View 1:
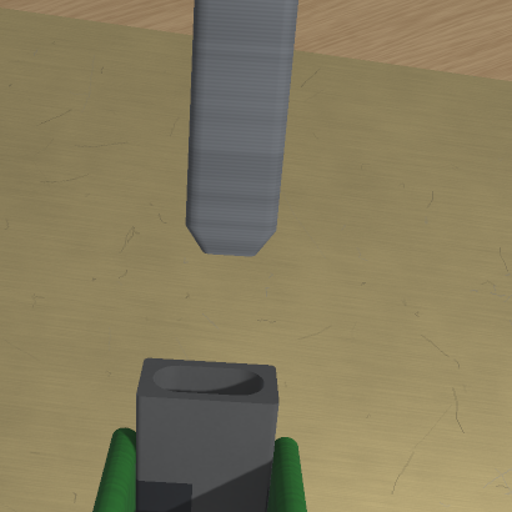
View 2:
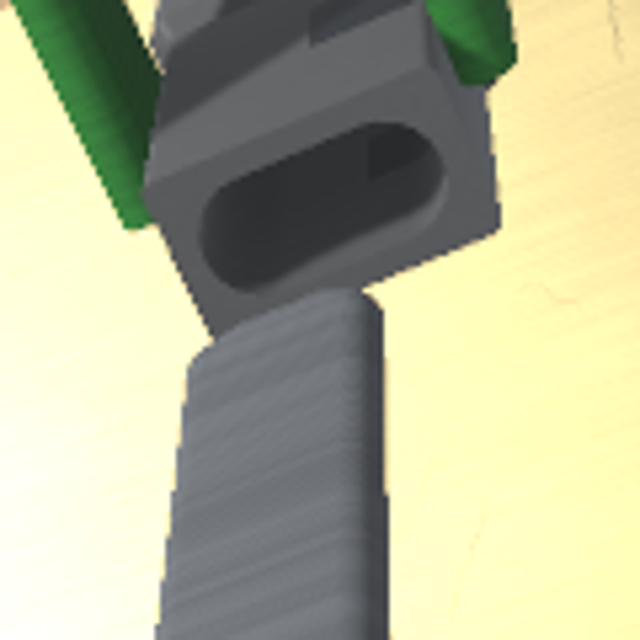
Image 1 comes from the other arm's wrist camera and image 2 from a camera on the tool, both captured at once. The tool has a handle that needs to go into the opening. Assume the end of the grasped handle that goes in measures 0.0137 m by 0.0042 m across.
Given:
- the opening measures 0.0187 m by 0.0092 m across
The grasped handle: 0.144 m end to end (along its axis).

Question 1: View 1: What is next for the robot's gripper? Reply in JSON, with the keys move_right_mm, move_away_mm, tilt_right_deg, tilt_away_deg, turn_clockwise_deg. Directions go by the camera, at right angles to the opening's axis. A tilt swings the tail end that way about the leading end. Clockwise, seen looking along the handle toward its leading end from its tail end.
{"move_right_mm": -2.0, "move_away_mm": 0.9, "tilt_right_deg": 0, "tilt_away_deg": 0, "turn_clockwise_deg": 0}

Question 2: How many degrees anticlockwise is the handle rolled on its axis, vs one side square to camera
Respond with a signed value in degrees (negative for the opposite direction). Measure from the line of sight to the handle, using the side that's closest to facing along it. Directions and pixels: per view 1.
+1
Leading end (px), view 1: [229, 252]
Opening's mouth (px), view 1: [208, 380]
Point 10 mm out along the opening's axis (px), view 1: [212, 325]
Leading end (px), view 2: [286, 324]
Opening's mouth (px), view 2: [322, 209]
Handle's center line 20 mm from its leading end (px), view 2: [279, 446]
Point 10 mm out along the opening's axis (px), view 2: [320, 257]
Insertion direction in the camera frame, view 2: [0.02, -0.48, 0.88]
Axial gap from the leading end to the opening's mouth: 22.8 mm
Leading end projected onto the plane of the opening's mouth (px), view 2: [292, 208]
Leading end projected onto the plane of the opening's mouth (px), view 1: [220, 383]

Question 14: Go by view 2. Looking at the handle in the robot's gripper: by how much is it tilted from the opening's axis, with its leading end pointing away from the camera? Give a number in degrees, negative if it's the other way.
0
